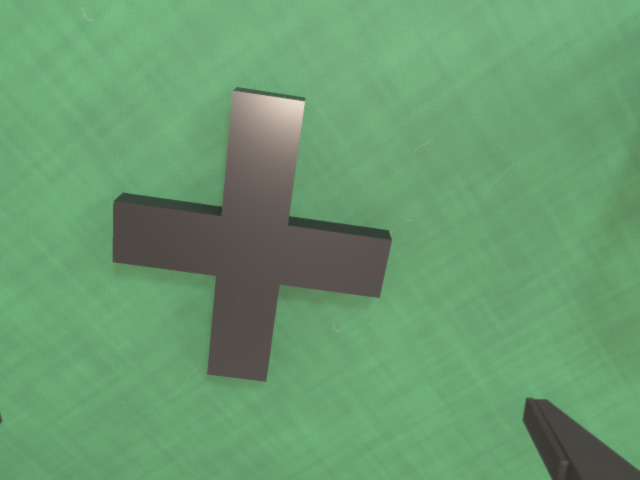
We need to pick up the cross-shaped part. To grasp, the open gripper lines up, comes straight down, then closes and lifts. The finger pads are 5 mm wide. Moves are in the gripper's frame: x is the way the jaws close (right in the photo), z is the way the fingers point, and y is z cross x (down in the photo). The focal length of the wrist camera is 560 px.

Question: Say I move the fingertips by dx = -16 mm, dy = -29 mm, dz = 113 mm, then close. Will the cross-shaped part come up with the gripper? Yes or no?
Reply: No
